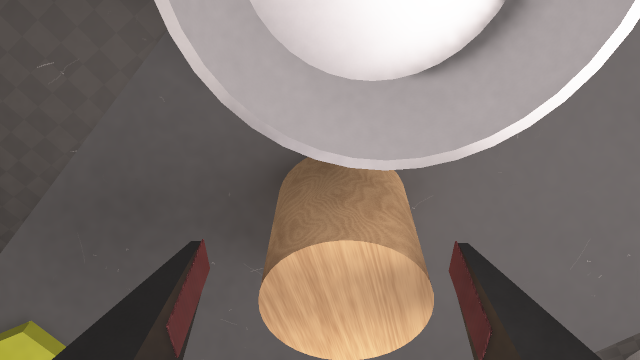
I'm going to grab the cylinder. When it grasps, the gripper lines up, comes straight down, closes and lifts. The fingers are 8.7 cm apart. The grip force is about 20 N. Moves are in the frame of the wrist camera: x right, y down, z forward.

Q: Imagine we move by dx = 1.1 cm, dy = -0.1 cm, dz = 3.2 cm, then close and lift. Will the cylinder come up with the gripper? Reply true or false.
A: true

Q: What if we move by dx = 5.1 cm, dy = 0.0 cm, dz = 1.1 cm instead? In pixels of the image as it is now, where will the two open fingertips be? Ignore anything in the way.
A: (347, 248) and (575, 250)

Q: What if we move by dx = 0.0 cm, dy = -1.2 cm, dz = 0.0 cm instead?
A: (207, 220) and (451, 222)

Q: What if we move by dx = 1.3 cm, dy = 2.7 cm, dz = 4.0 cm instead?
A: (259, 295) and (450, 298)

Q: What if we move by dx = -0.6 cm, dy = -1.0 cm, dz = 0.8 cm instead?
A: (198, 224) and (429, 226)
